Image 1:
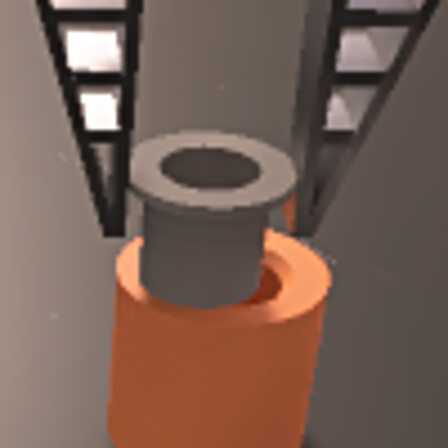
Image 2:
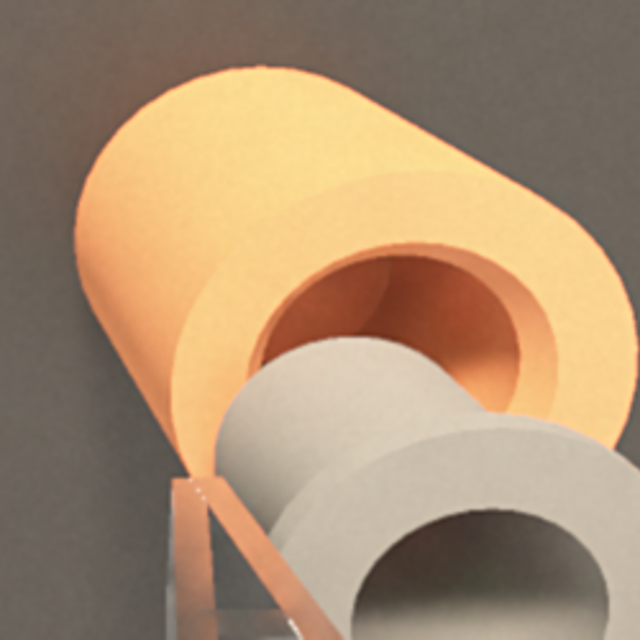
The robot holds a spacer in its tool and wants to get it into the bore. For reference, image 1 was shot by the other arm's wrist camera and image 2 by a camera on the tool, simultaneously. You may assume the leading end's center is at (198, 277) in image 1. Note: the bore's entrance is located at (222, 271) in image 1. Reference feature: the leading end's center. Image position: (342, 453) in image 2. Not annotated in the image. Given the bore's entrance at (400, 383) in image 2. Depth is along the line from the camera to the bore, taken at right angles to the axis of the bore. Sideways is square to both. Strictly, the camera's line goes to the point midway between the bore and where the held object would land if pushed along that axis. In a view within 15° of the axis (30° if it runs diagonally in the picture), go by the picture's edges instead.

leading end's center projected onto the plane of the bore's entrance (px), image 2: (333, 442)
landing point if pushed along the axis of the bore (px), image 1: (197, 286)
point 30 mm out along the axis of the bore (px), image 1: (241, 110)
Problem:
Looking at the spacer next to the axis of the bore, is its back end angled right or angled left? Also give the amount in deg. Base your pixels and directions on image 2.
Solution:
0°
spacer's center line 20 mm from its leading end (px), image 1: (209, 171)
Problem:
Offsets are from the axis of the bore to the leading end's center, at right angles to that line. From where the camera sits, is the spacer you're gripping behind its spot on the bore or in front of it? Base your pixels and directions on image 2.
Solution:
Behind
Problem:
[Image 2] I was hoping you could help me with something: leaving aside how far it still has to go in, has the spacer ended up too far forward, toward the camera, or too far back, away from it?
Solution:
back
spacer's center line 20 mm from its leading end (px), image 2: (473, 612)
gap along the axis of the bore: 1.7 mm
